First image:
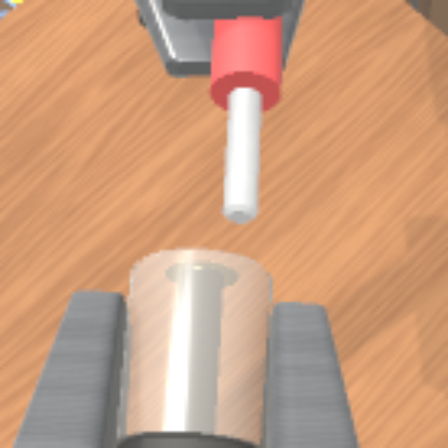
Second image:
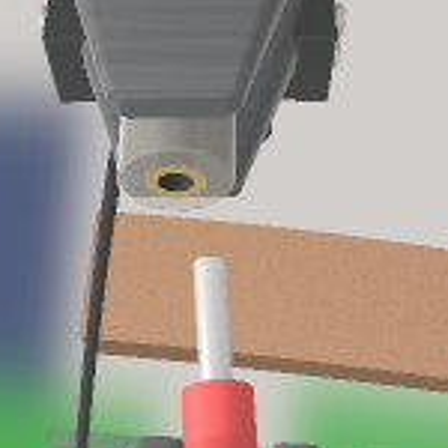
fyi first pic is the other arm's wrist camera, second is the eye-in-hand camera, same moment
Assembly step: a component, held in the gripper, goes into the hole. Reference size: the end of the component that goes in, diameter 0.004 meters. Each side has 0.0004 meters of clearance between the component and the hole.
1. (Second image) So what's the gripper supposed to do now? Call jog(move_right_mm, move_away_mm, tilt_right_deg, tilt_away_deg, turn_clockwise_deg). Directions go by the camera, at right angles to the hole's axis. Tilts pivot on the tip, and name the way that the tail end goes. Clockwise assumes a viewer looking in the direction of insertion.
jog(-4.5, -3.6, -4, 0, 0)
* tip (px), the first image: x=239, y=217
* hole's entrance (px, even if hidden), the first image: x=201, y=275
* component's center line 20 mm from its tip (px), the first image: x=246, y=81
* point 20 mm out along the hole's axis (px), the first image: x=211, y=117
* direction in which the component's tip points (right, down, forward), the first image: [-0.06, 0.93, -0.36]
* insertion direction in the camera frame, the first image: [-0.06, 0.95, -0.29]
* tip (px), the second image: x=208, y=259
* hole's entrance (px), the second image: x=175, y=182
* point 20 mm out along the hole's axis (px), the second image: x=169, y=323
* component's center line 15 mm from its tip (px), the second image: x=215, y=368
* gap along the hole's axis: 9.3 mm
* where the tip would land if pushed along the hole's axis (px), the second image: x=210, y=197
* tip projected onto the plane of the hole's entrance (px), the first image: x=236, y=292
